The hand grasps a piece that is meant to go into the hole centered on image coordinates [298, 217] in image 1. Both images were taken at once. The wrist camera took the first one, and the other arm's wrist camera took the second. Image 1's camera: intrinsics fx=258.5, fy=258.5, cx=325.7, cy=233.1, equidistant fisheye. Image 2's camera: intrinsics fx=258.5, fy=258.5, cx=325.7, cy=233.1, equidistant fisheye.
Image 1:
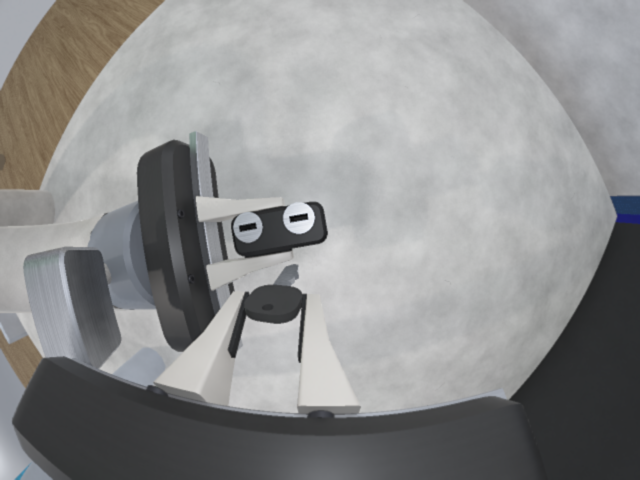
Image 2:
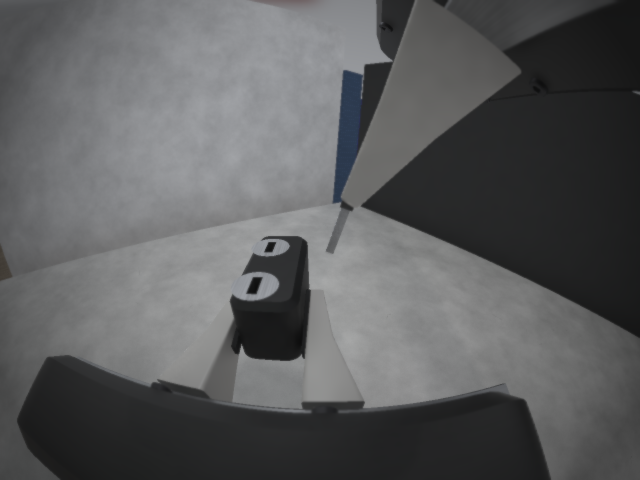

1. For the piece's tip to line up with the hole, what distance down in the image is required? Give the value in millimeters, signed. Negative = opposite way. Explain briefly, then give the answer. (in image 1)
Tip at (296, 266), hole at (298, 217)
Gap along the axis ≈ 0.7 mm
Pushed straight in, it lands at (296, 266)
Its miss has a component of 48.9 px down in the image
Scale that way ≈ 2.2 px/mm
Offset = 48.9 / 2.2 = 22.2 mm
Final answer: -22.2
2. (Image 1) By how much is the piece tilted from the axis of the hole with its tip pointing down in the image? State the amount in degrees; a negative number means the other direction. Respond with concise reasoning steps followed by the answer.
Tip at (296, 266)
30 mm back along its center line: (274, 302)
If it were straight, that would be at (287, 279)
The difference has a component of 24.9 px down in the image
At about 2.79 px/mm, that's 24.9 / 2.79 = 8.9 mm
Its rear end leans asin(8.9 / 30) = 17° that way, so its tip points up in the image
Final answer: -17
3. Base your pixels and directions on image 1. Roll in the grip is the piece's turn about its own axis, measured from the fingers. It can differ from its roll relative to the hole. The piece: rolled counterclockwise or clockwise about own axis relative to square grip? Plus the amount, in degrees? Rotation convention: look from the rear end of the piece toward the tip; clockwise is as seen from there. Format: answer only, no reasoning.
counterclockwise, 2 deg
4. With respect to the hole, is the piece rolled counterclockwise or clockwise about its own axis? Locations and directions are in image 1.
clockwise
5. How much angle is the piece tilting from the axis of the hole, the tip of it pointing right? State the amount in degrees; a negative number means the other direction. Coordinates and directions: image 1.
10
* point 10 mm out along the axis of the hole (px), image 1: (296, 216)
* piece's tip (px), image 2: (329, 251)
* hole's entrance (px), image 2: (270, 247)
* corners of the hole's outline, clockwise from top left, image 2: (268, 241), (276, 242), (272, 252), (263, 252)
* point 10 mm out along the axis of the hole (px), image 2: (267, 221)
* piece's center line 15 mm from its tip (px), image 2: (342, 216)
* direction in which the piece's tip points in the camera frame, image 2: [-0.26, 0.77, 0.58]
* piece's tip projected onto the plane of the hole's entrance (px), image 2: (329, 253)
